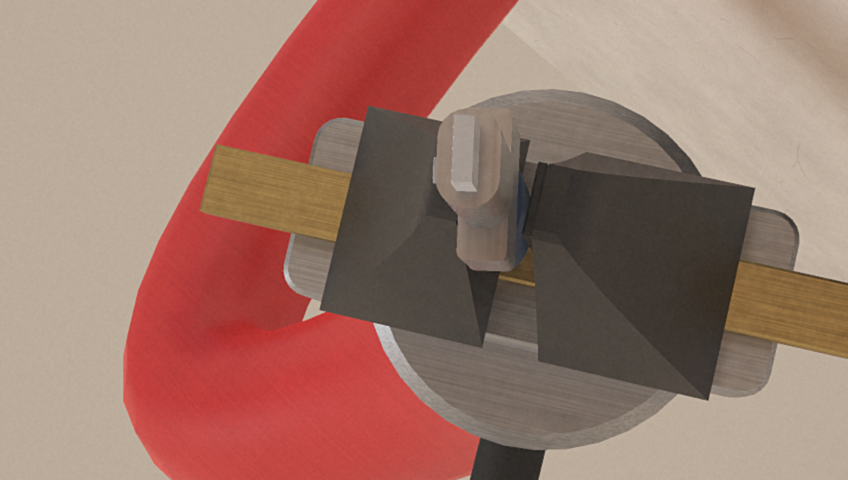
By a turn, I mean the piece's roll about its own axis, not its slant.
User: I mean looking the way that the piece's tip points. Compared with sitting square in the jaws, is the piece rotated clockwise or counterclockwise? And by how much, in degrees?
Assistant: clockwise, 11°
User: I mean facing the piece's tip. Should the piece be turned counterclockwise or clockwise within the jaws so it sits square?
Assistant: clockwise
